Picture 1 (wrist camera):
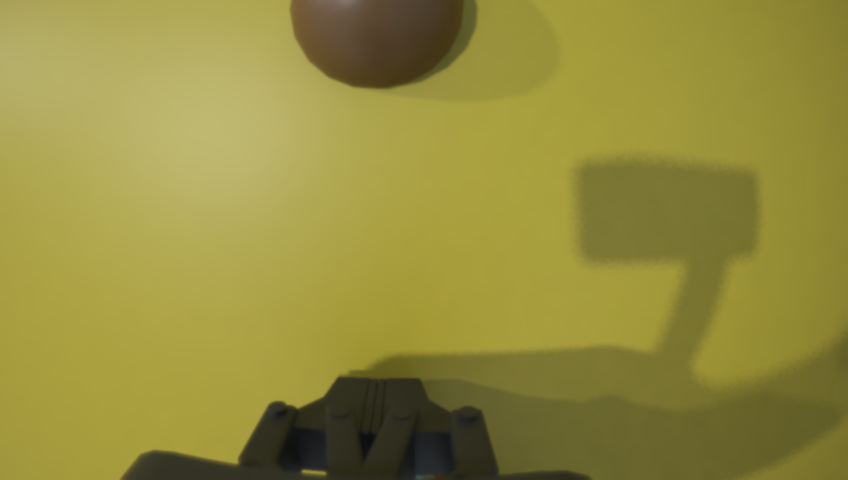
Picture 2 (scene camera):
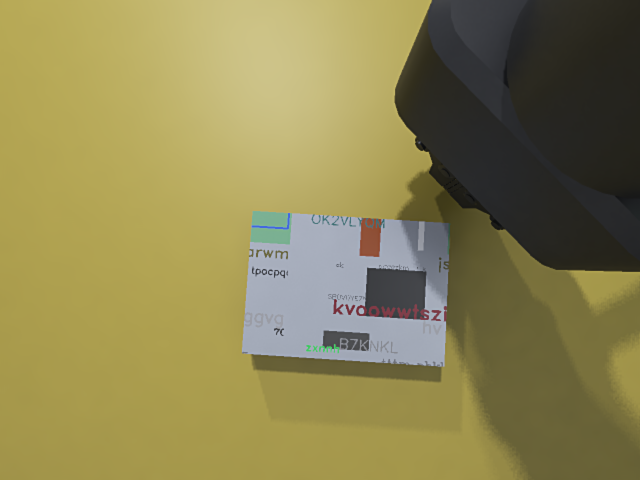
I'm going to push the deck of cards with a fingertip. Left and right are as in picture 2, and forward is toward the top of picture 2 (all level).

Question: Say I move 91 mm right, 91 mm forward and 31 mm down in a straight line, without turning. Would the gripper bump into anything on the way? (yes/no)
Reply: yes
